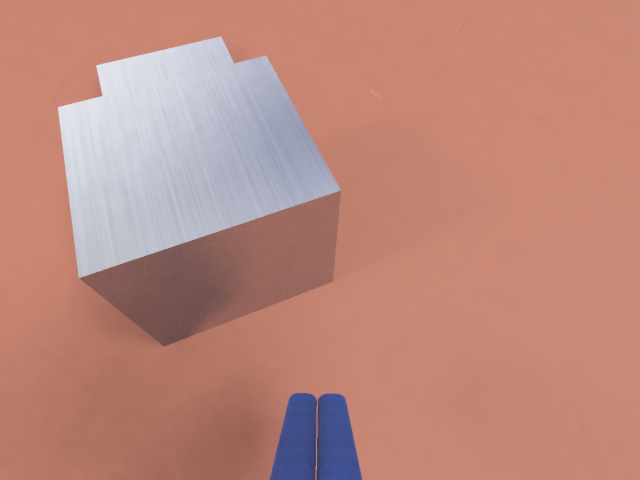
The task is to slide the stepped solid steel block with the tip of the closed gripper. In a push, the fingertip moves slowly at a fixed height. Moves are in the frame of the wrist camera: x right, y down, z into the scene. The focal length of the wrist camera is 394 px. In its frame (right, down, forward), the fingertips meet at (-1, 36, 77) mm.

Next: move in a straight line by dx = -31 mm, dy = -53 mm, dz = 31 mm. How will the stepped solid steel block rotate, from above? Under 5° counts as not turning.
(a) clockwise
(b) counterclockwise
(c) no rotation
c

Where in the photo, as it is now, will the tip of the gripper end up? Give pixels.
(202, 174)

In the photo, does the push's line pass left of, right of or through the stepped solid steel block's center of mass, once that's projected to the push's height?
Through it

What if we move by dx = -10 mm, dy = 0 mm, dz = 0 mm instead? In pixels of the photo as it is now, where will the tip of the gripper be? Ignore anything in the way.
(263, 422)

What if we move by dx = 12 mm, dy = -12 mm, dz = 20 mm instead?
(366, 336)

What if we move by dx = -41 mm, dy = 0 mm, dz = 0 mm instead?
(108, 422)

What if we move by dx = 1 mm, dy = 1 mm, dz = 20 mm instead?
(321, 387)
